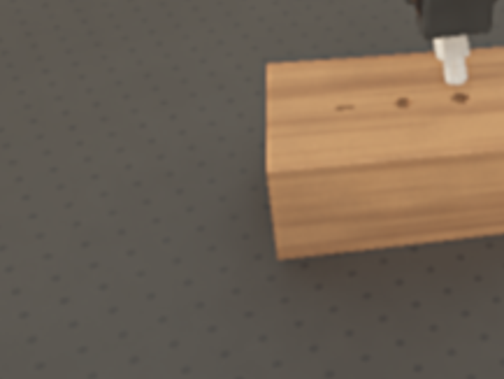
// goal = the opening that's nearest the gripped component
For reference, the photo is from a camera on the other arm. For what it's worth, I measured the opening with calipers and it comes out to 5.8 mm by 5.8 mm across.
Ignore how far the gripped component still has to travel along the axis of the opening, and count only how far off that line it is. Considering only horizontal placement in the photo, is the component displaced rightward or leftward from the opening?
It's displaced leftward.

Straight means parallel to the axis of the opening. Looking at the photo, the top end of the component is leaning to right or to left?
left

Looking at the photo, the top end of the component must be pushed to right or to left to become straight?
right

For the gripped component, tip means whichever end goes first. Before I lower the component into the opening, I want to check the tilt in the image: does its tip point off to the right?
Yes

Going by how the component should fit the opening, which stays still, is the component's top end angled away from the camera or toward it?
The top end is angled 10 degrees away from the camera.
